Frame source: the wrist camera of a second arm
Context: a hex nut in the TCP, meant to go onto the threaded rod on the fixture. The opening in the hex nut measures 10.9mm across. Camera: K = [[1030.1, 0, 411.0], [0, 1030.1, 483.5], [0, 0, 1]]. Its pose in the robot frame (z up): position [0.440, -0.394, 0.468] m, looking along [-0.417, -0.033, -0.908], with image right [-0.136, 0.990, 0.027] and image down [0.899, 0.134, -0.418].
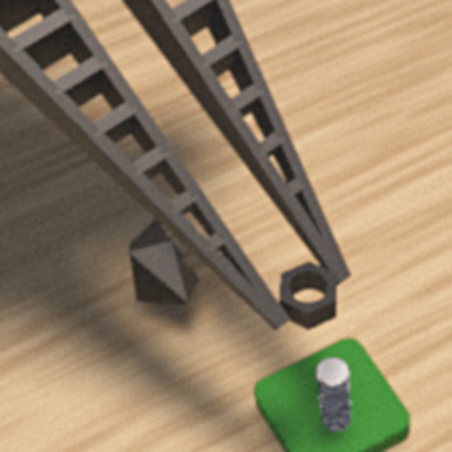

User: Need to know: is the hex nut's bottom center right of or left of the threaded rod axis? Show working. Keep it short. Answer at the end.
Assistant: Bottom at (309, 305), threaded rod at (332, 370)
Gap along the axis ≈ 25.4 mm
Pushed straight on, it lands at (314, 352)
Its miss has a component of 15.9 px left
Scale that way ≈ 3.23 px/mm
Offset = 15.9 / 3.23 = 4.9 mm
Answer: left
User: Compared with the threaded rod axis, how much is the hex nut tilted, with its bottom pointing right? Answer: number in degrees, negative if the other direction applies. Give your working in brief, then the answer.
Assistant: Bottom at (309, 305)
10 mm back along its center line: (308, 283)
If it were straight, that would be at (307, 284)
The difference has a component of 1.1 px right
At about 3.58 px/mm, that's 1.1 / 3.58 = 0.3 mm
Its top leans asin(0.3 / 10) = 2° that way, so its bottom points left
Answer: -2
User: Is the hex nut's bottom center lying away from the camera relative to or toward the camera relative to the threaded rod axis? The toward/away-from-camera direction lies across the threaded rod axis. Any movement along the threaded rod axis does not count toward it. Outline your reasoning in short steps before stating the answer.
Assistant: Bottom at (309, 305), threaded rod at (332, 370)
Gap along the axis ≈ 25.4 mm
Pushed straight on, it lands at (314, 352)
Its miss has a component of 20.2 px away from the camera
Scale that way ≈ 2.77 px/mm
Offset = 20.2 / 2.77 = 7.3 mm
Answer: away
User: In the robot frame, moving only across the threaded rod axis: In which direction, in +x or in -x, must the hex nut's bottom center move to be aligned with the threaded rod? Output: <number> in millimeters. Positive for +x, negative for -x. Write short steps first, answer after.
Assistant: Move right ≈ 4.9 mm, along [-0.25, 0.97, 0.00]
Move away from the camera ≈ -7.3 mm, along [-0.97, -0.25, 0.00]
x: 4.9 × -0.25 + -7.3 × -0.97 = 5.9 mm
Answer: 5.9
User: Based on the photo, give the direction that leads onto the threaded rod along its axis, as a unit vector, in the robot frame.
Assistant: [0.00, 0.00, -1.00]
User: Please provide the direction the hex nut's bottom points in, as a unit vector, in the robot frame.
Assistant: [0.05, -0.02, -1.00]
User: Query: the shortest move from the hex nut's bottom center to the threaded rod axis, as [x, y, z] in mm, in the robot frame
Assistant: [5.8, 6.6, 0.0]
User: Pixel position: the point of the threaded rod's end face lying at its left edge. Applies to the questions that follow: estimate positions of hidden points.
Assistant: (316, 372)
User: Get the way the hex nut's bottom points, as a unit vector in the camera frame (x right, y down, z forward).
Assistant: [-0.05, 0.46, 0.88]
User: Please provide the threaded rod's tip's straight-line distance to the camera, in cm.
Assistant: 32.1 cm
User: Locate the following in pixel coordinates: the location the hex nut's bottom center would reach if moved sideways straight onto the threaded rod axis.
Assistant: (328, 324)
